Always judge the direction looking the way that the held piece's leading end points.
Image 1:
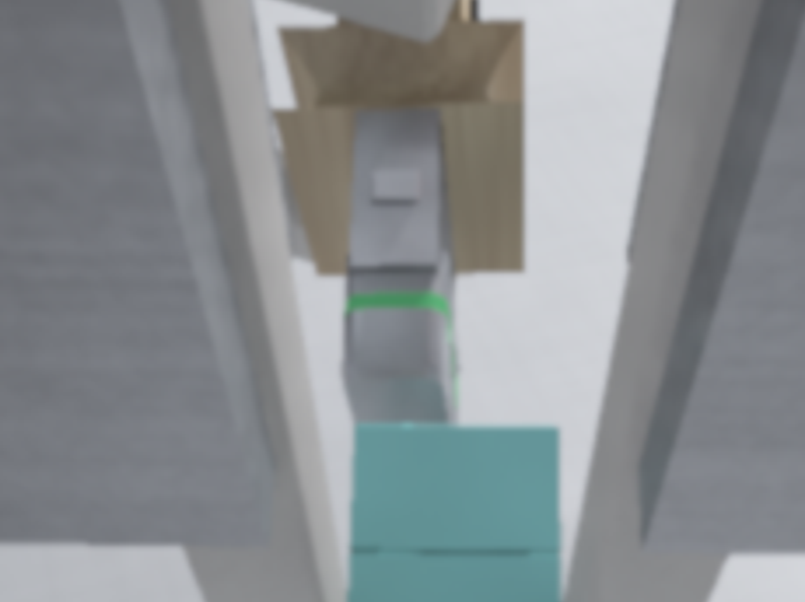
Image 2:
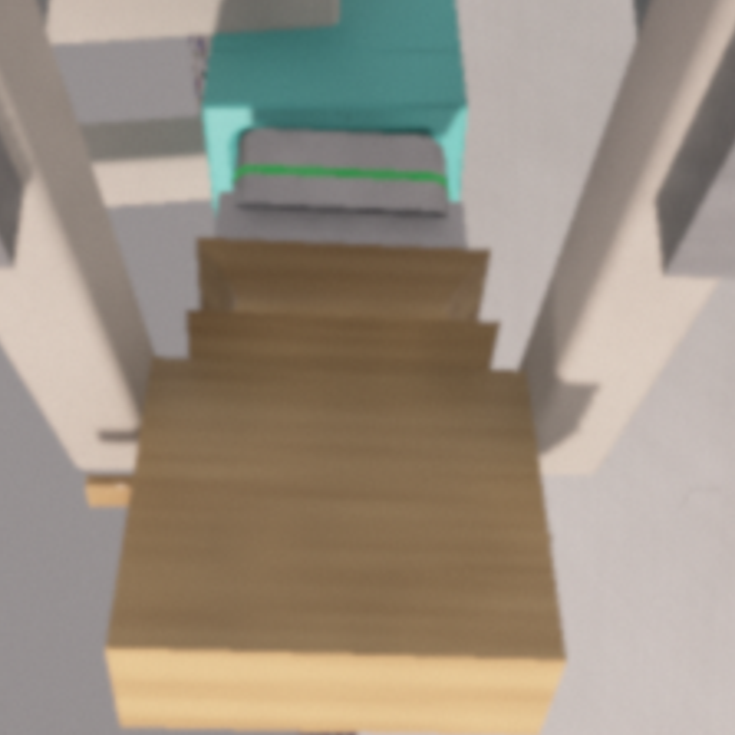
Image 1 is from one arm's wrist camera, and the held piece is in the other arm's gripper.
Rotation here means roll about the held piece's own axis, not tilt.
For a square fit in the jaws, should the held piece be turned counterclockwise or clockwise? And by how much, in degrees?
Counterclockwise, 2°
